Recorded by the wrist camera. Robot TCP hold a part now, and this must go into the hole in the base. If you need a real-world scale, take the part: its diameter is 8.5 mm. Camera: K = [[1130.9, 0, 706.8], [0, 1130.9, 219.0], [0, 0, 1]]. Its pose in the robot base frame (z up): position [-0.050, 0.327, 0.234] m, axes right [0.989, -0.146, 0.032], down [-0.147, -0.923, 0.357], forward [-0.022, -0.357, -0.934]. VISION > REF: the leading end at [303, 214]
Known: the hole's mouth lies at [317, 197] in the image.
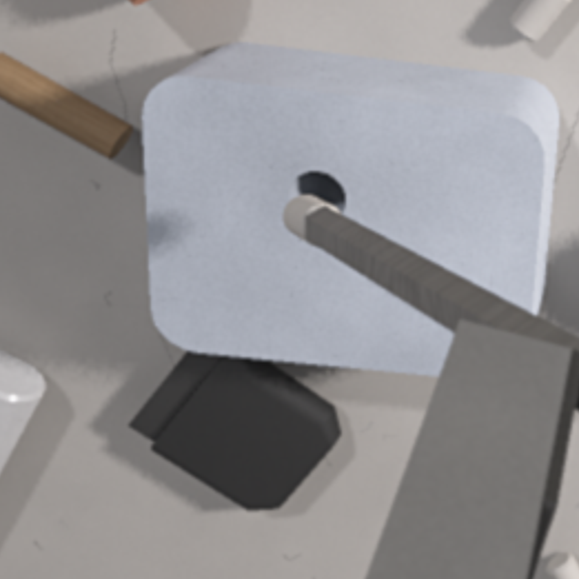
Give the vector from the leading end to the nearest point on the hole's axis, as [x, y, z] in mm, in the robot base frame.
[-4.1, -3.2, 0.0]
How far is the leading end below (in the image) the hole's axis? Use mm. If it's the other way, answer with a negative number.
-4
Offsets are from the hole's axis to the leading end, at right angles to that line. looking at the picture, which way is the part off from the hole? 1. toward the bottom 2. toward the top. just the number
2
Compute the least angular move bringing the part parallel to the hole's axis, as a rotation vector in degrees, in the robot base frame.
[3, -34, 0]
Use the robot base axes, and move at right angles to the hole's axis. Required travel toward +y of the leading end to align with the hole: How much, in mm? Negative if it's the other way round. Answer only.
-3
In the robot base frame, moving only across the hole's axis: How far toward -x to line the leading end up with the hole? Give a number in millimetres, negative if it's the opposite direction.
4
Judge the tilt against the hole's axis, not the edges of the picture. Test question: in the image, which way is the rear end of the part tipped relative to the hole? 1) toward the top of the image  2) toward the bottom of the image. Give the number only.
1
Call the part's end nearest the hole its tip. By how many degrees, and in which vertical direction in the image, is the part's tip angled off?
8° down
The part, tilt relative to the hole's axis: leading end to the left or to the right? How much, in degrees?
Left, 33 deg
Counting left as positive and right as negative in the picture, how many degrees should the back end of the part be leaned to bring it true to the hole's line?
33°
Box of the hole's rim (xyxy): [289, 170, 346, 223]
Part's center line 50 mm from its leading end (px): [387, 263]
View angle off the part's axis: 18 deg
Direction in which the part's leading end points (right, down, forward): [-0.57, -0.16, 0.81]
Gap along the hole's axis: 21 mm
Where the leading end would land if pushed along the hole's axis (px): [332, 181]
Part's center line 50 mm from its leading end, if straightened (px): [209, 325]
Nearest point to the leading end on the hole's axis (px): [287, 232]
